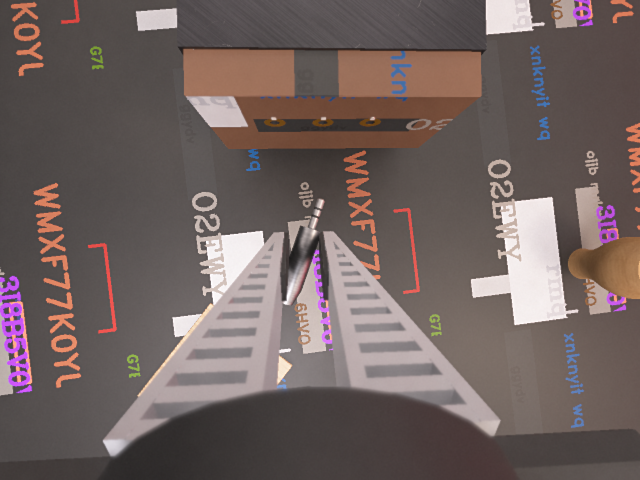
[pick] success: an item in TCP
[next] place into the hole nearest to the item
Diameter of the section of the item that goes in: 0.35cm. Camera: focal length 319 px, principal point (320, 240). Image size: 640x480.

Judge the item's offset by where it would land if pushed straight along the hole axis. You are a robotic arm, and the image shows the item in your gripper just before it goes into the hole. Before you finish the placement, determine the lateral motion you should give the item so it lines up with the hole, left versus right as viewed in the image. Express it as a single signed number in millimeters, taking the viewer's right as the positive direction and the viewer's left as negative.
+1 mm
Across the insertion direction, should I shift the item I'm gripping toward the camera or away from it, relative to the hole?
I should shift it toward the camera.
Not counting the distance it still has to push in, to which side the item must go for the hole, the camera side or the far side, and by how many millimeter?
To the camera side, 4 mm.
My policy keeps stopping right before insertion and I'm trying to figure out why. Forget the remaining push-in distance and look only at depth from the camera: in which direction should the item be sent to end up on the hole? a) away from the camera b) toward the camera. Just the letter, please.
b
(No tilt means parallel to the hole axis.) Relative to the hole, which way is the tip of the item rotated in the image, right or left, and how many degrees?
Right, 20 degrees
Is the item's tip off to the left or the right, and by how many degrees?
The right, 20°
